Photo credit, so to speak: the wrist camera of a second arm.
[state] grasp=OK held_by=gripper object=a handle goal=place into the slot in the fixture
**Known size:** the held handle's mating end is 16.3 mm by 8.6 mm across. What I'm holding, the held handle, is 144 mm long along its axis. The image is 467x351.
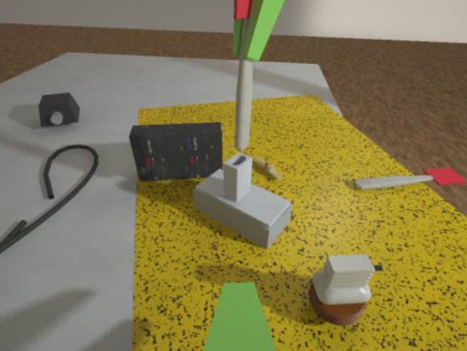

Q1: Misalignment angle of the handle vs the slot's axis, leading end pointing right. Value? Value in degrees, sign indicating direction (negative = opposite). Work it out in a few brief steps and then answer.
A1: Leading end at (241, 148)
50 mm back along its center line: (244, 94)
If it were straight, that would be at (243, 95)
The difference has a component of 0.9 px right
At about 1.25 px/mm, that's 0.9 / 1.25 = 0.7 mm
Its rear end leans asin(0.7 / 50) = 1° that way, so its leading end points left
So: -1

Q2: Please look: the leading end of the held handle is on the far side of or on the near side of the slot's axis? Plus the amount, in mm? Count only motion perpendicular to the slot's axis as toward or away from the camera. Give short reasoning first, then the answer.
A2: Leading end at (241, 148), slot at (238, 160)
Gap along the axis ≈ 11.4 mm
Pushed straight in, it lands at (241, 159)
Its miss has a component of 1.2 px to the far side
Scale that way ≈ 0.6 px/mm
Offset = 1.2 / 0.6 = 2.0 mm
So: far side, 2.0 mm
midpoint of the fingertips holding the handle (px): (245, 58)
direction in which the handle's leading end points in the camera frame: [-0.04, 0.80, 0.60]
